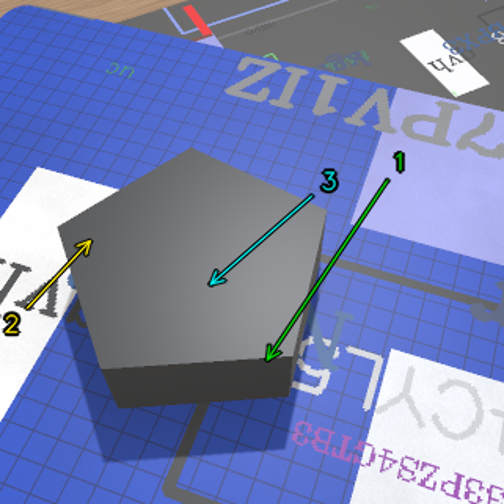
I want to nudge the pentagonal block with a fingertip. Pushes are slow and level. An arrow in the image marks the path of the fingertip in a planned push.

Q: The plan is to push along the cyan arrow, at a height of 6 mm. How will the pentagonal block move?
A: It slides along with almost no turn.
